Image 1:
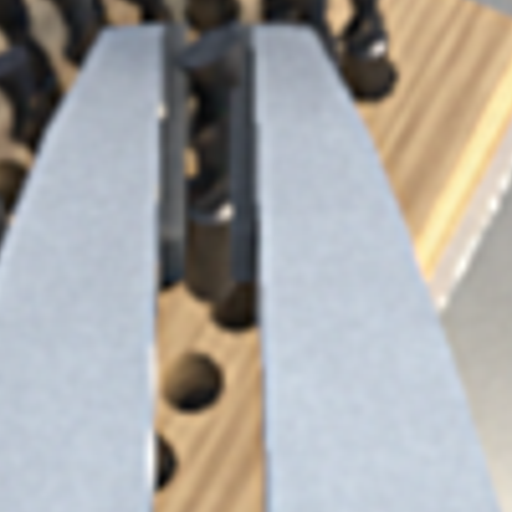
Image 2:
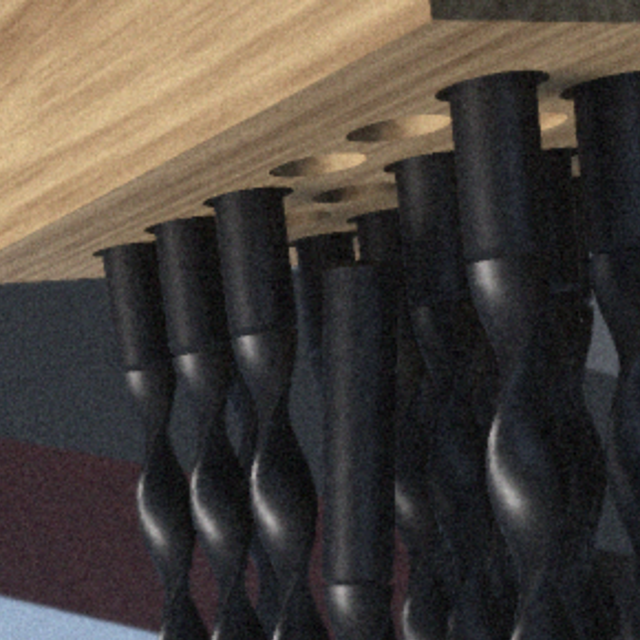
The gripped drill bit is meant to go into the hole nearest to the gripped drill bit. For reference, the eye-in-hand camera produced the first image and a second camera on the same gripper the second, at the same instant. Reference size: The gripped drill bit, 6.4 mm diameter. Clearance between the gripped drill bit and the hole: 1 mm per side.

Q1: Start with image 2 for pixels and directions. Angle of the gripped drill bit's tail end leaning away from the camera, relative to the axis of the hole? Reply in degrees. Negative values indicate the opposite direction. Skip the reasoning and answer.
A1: -1

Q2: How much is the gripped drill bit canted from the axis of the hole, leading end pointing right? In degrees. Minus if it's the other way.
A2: 7

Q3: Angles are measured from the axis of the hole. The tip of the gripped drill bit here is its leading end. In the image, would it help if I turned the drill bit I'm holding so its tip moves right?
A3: No

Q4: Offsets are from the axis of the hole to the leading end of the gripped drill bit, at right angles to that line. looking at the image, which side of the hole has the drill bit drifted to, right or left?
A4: right
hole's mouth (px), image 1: [238, 303]
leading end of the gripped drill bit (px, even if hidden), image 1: [208, 281]
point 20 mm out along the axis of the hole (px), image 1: [220, 245]
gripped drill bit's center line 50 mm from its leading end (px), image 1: [208, 101]
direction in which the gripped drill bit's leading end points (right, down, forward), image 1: [0.00, 0.56, 0.83]
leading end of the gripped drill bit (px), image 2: [360, 264]
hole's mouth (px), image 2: [317, 165]
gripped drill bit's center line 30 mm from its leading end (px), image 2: [358, 613]
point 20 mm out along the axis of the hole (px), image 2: [344, 403]
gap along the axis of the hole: 8.6 mm
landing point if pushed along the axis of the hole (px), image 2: [349, 160]
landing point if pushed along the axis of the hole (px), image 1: [216, 305]

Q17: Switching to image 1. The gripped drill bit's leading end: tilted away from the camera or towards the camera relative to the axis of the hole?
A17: away

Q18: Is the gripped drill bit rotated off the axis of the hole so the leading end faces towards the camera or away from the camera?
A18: away
